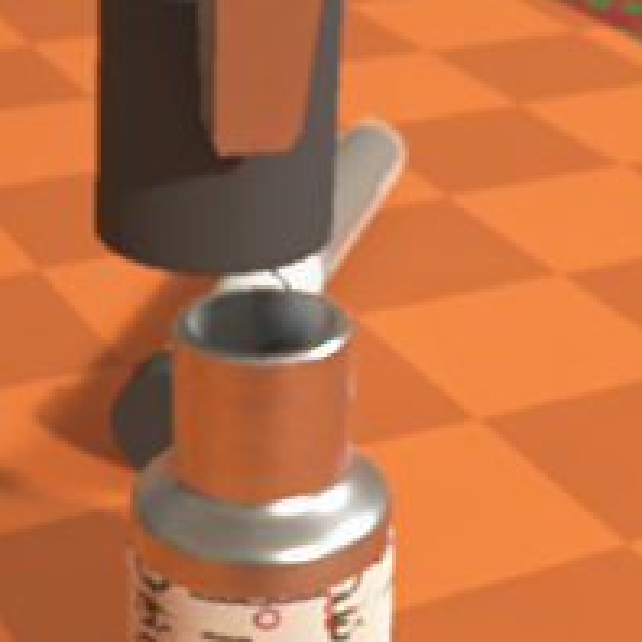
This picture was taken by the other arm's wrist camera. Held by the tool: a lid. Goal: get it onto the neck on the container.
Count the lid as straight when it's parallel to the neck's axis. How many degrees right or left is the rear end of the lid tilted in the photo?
2° right.
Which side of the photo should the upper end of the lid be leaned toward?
The left.
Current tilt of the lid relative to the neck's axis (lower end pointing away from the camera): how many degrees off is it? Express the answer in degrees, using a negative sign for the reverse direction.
-1
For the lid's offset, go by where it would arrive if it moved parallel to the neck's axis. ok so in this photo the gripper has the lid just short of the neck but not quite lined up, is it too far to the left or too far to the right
too far to the left
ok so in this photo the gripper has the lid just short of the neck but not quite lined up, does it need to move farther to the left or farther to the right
farther to the right
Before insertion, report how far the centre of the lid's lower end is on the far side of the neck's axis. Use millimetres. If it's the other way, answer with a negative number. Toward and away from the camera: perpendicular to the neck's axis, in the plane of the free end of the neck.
3
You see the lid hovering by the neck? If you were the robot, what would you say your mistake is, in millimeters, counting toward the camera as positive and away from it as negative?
-3 mm
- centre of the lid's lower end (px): (214, 231)
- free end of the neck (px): (262, 321)
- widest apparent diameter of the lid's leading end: 237 px
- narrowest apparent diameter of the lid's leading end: 87 px
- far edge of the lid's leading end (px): (215, 190)
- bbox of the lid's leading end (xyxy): [95, 190, 332, 277]
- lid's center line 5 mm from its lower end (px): (215, 173)
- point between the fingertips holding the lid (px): (207, 87)
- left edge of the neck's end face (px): (172, 321)
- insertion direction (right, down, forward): [-0.04, 0.95, 0.32]
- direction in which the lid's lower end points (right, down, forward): [-0.07, 0.95, 0.30]
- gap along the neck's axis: 7 mm
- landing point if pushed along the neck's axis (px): (214, 307)
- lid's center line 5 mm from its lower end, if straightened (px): (214, 174)
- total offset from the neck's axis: 5 mm
